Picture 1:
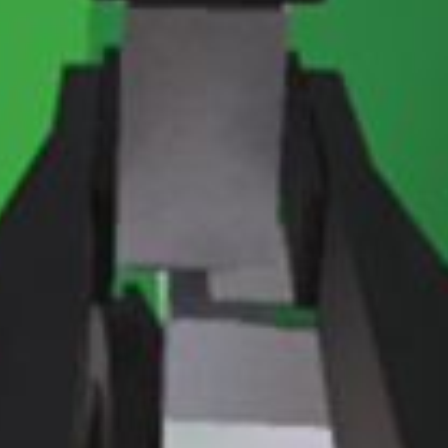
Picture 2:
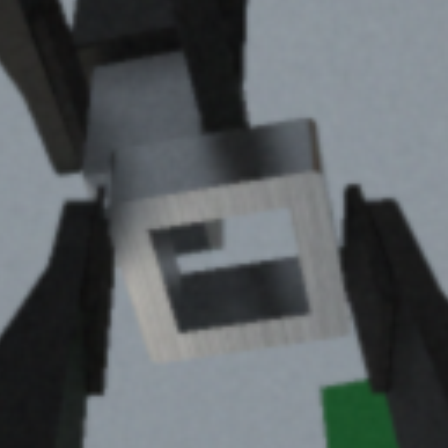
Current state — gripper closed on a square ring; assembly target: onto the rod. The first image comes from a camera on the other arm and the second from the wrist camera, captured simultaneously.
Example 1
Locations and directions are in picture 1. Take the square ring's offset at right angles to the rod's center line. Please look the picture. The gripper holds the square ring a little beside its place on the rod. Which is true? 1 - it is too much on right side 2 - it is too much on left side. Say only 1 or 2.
1

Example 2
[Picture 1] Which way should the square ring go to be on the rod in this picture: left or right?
left

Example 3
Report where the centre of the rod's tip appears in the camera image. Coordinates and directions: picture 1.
(192, 242)

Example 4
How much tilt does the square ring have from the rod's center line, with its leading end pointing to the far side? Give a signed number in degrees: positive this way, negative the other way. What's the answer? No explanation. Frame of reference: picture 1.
0.8

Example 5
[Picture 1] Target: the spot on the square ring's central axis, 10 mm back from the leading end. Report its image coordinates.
(277, 348)

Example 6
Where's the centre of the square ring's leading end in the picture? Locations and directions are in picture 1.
(286, 261)

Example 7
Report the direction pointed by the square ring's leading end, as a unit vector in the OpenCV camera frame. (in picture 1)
[0.05, -0.93, -0.36]

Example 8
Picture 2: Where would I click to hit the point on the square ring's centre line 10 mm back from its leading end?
(231, 268)

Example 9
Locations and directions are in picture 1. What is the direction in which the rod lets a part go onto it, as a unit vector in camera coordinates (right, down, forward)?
[0.03, -0.93, -0.37]

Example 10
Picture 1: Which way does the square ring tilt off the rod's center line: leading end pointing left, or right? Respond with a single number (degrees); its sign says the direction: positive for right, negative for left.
1.5

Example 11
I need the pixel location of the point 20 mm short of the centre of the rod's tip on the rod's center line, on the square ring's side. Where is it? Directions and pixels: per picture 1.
(185, 413)

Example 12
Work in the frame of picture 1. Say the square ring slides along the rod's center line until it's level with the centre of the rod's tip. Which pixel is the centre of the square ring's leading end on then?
(287, 245)

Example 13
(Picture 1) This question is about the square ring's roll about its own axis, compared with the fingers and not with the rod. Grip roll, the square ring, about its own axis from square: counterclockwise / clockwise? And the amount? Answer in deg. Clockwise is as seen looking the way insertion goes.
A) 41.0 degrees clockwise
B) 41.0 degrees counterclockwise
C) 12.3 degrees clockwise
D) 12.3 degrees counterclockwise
D

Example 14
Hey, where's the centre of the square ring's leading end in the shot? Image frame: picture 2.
(230, 214)

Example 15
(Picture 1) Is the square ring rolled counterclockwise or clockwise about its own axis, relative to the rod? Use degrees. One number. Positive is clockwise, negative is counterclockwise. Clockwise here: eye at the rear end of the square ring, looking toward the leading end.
-0.1

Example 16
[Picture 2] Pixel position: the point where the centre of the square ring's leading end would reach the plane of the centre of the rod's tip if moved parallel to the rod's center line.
(230, 205)

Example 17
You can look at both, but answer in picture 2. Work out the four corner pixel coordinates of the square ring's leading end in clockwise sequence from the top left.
(108, 149), (315, 114), (344, 275), (155, 303)

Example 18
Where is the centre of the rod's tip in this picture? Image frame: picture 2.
(154, 221)

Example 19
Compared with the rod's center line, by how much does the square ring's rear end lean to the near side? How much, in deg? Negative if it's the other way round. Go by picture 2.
0.3
